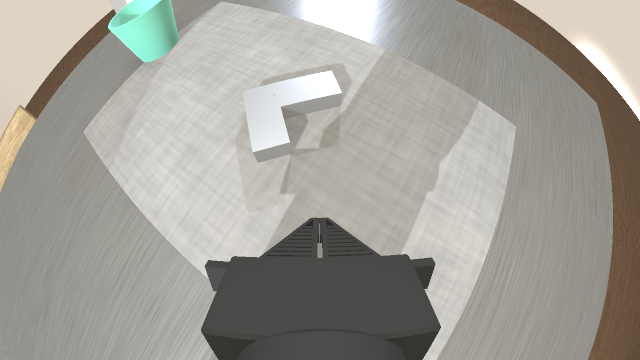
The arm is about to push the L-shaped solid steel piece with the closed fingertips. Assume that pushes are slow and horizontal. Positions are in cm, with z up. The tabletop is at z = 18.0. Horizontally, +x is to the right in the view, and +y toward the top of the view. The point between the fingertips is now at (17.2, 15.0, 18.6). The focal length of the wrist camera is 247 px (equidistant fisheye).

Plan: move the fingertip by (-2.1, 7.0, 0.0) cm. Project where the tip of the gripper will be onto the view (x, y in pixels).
(291, 129)

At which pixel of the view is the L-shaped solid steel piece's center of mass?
(285, 108)

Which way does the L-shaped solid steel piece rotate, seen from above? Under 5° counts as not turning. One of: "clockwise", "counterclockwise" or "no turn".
no turn

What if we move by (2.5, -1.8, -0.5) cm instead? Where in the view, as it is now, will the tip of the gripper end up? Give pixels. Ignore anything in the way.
(357, 249)

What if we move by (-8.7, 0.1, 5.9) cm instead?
(147, 188)

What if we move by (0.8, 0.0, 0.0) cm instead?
(331, 222)
